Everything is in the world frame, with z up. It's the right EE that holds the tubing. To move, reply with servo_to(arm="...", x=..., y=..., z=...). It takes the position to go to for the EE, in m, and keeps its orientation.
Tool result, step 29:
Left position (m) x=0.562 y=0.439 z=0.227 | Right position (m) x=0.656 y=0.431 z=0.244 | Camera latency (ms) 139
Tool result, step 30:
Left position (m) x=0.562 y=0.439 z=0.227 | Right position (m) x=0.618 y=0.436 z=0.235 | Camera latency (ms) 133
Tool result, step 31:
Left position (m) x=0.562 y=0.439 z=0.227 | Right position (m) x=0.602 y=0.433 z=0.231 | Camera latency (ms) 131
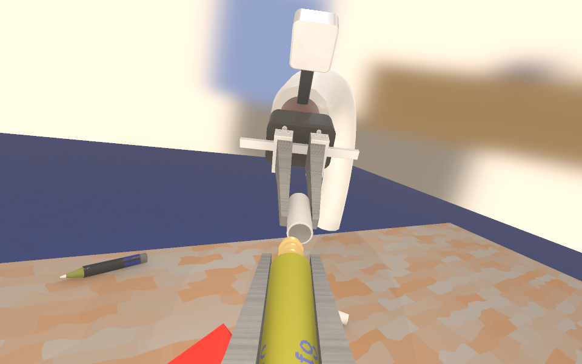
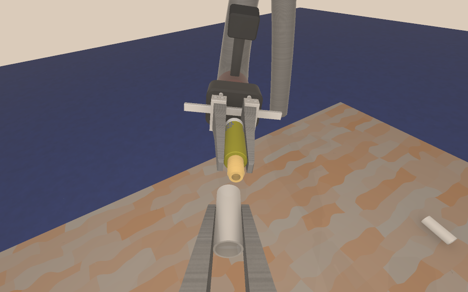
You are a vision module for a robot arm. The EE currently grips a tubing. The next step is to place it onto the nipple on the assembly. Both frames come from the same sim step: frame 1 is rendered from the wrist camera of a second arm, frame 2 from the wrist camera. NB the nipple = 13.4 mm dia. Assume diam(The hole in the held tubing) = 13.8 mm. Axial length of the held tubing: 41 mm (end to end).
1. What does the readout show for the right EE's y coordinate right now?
0.433 m
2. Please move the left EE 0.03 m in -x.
servo_to(arm="left", x=0.532, y=0.439, z=0.227)
